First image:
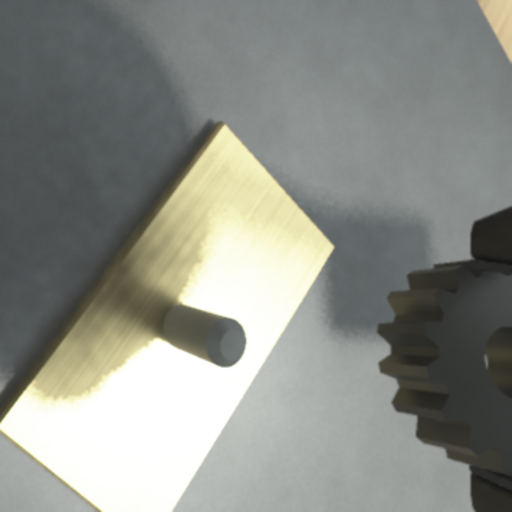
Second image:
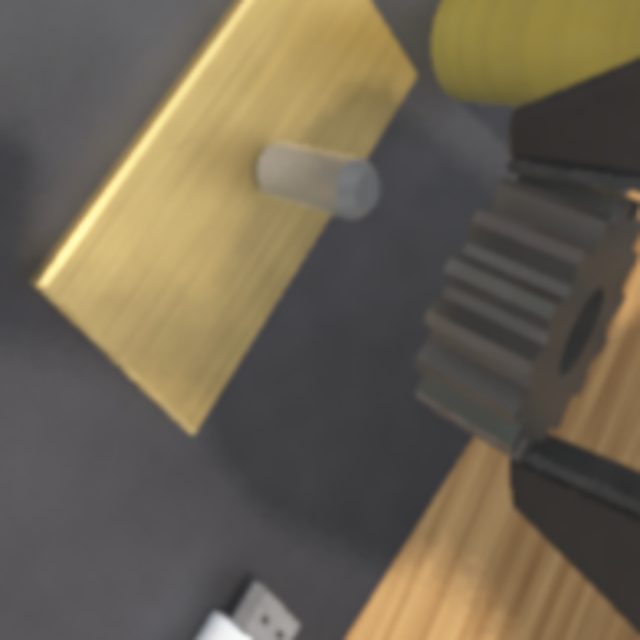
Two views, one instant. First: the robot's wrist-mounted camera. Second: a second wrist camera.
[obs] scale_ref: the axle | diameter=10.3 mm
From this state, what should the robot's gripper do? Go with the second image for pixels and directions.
Tilt the held gear's back end 9° up in the image and 12° towards the camera, pivoting on its leading end. Move the held gear 8.2 mm up in the image and 20.6 mm away from the camera. Then slide it straight on.
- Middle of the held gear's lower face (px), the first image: [460, 359]
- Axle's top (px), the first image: [233, 345]
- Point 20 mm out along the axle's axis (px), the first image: [311, 373]
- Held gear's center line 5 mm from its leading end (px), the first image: [487, 361]
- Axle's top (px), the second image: [367, 191]
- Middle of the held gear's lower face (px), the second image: [484, 287]
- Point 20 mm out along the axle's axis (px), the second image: [499, 225]
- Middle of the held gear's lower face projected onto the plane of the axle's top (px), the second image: [273, 218]
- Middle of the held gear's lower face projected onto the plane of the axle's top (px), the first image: [316, 323]
